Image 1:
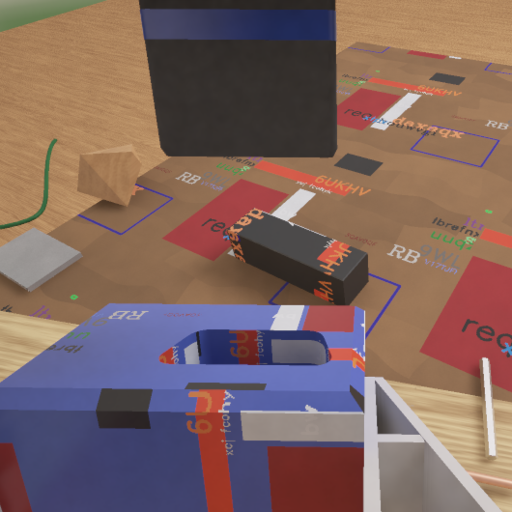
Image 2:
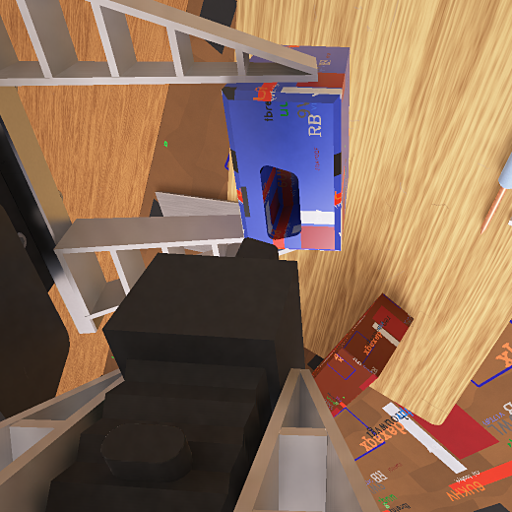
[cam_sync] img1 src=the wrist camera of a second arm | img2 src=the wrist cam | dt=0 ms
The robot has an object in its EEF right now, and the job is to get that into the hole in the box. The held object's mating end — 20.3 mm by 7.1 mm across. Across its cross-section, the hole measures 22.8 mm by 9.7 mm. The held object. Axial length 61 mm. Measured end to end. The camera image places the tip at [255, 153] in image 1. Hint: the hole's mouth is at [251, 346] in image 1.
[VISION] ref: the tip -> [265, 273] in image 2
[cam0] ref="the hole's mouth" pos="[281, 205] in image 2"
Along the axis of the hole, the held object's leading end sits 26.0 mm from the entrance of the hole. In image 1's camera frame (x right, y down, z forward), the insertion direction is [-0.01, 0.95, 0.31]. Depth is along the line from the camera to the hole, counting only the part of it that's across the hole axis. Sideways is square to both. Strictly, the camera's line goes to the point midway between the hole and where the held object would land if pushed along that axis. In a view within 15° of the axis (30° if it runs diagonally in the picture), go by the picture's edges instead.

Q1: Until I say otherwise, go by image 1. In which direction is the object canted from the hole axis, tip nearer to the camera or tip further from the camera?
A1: Further
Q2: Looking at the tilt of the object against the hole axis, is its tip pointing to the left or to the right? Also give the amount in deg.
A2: 1° right
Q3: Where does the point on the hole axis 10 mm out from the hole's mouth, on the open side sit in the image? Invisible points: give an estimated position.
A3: [245, 278]
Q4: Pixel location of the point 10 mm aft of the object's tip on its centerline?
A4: [248, 63]
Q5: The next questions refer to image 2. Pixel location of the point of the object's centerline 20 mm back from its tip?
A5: [239, 342]
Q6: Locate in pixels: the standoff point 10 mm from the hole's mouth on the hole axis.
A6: [275, 225]
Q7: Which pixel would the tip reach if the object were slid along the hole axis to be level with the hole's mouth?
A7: [284, 212]
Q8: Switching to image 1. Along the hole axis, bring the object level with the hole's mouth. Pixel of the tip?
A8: [268, 344]
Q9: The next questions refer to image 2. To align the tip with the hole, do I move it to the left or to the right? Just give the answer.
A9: Left
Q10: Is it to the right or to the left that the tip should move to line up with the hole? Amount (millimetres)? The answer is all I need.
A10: 1.2 mm left
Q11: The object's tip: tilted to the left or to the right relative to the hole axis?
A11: Right
